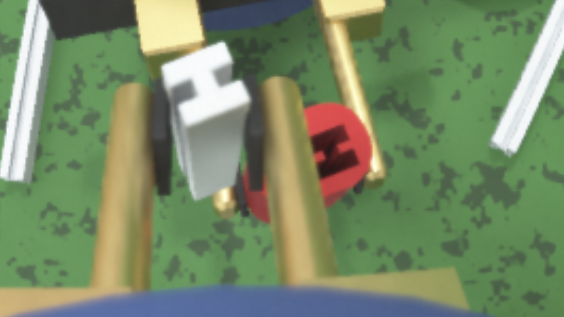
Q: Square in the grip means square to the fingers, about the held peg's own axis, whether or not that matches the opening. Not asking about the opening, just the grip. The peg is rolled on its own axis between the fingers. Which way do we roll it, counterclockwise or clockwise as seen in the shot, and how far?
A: Clockwise, 20°
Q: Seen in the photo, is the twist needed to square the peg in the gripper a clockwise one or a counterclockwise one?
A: It's a clockwise twist.
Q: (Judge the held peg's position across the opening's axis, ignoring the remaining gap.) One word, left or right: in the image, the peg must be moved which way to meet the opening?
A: right
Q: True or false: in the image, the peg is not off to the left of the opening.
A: False
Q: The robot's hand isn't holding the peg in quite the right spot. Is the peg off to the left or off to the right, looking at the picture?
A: It's off to the left.
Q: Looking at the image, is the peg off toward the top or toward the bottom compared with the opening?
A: It's off toward the bottom of the image.
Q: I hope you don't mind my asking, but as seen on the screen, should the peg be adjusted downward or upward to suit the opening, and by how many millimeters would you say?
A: Upward, 5.0 mm
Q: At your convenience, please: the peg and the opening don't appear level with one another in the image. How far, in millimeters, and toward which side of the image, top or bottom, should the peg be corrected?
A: Toward the top, 5.0 mm
